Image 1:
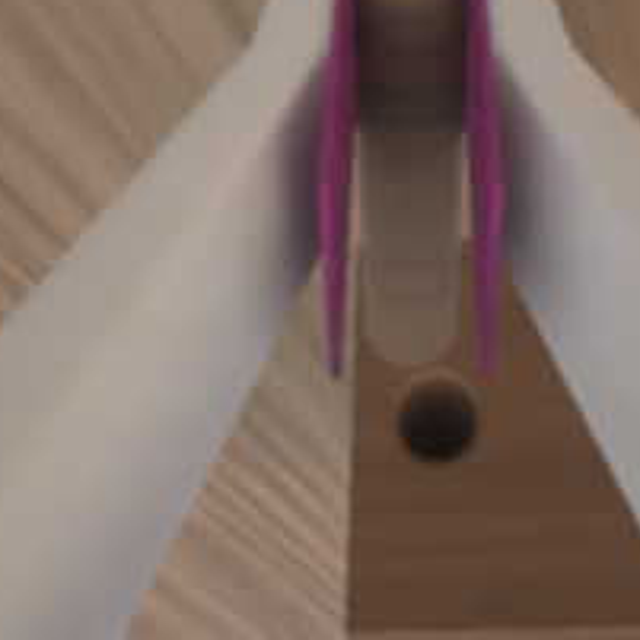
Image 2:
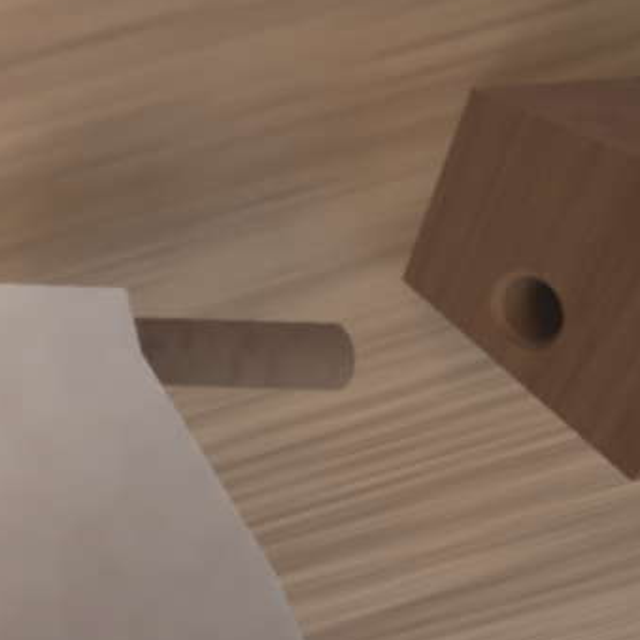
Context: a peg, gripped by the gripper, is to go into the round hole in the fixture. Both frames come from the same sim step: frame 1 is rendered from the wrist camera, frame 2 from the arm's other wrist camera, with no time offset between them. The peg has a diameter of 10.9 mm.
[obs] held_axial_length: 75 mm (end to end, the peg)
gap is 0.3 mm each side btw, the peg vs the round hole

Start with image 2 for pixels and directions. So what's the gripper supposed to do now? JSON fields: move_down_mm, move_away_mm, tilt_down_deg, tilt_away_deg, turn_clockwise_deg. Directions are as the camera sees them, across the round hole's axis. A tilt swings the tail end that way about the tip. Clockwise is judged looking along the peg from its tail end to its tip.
{"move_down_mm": -3.5, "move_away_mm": 0.6, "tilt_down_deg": 9, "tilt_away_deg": -5, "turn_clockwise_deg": 0}
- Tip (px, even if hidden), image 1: (410, 327)
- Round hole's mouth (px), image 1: (437, 415)
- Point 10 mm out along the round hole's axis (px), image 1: (434, 388)
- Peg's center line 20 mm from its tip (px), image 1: (410, 215)
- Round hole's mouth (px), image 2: (525, 310)
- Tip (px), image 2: (339, 356)
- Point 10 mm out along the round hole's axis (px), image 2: (473, 317)
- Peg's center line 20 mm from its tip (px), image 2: (216, 353)
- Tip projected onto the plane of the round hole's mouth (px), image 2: (533, 330)
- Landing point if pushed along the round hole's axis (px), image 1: (423, 437)
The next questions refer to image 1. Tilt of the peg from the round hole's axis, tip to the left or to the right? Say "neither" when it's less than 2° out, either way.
Left
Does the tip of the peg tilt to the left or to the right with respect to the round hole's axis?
Left
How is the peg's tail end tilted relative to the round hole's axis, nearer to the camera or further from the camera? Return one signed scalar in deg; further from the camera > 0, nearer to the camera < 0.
+10
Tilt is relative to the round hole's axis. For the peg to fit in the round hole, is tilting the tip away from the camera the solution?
Yes
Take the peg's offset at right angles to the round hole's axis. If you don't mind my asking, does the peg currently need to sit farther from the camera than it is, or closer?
farther
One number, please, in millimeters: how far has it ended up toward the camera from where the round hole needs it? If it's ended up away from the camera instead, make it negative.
+2.7 mm
